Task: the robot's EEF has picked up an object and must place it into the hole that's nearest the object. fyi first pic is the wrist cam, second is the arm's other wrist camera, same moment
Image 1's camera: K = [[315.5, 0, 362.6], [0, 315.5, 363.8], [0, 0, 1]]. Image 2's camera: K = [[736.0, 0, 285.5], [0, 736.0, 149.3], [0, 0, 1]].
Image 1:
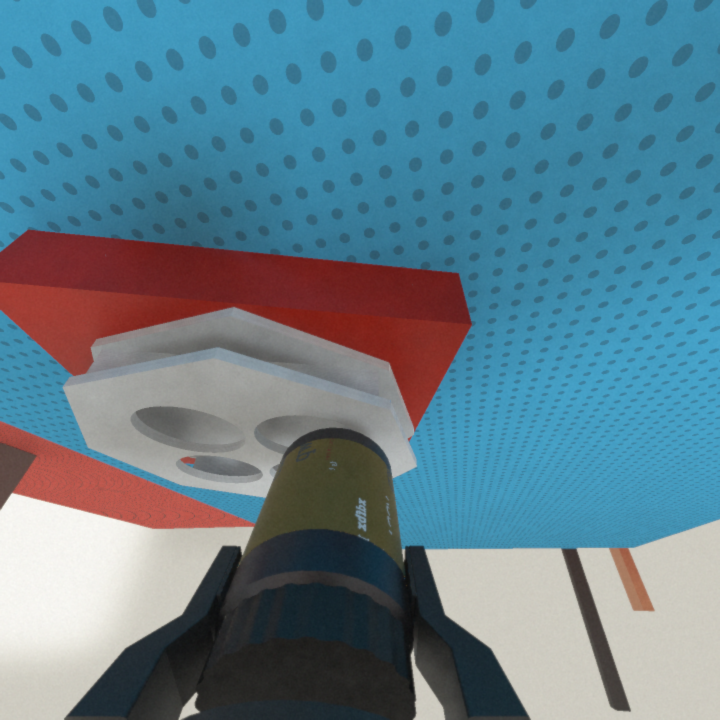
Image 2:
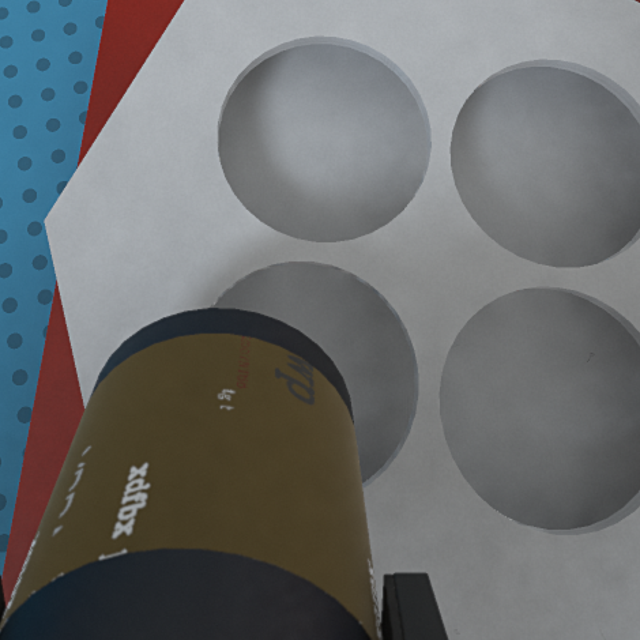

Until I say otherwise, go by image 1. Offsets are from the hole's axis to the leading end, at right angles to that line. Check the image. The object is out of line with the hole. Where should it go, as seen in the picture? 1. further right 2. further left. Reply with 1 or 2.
2
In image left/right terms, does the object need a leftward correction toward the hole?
Yes
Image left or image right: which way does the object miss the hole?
Image right
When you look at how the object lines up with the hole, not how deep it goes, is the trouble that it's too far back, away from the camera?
No
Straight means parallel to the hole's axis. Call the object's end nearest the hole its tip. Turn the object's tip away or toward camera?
toward
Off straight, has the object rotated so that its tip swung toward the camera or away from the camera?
Away from the camera
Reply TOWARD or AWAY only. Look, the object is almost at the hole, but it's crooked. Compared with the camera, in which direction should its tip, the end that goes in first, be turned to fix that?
TOWARD
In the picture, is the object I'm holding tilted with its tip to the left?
No
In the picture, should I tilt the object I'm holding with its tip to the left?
Yes
